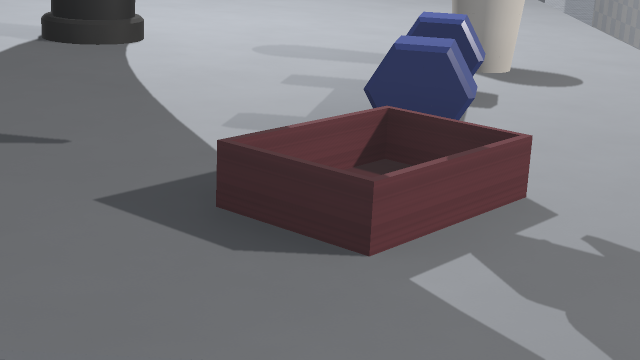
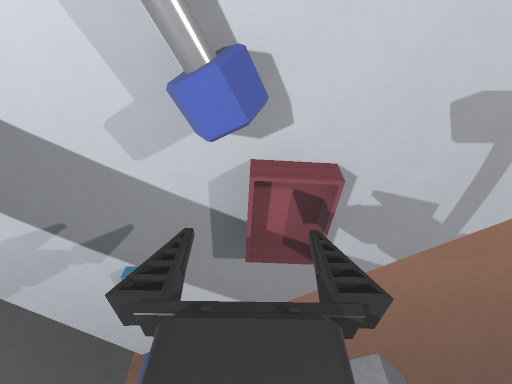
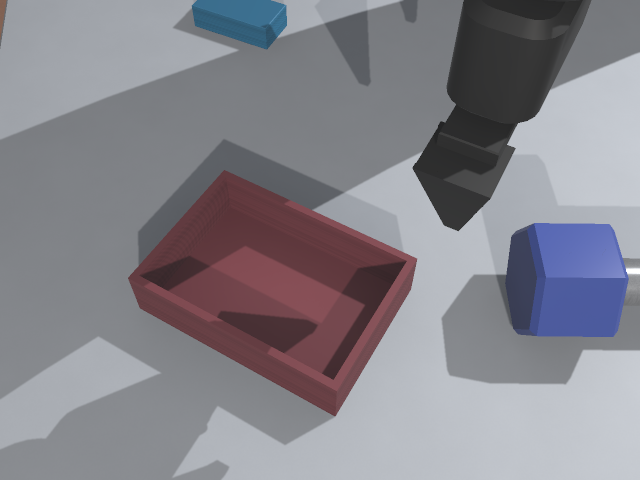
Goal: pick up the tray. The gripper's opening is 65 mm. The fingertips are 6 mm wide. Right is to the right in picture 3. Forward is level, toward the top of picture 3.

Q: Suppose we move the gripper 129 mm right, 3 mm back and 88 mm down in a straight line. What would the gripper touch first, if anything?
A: Nothing
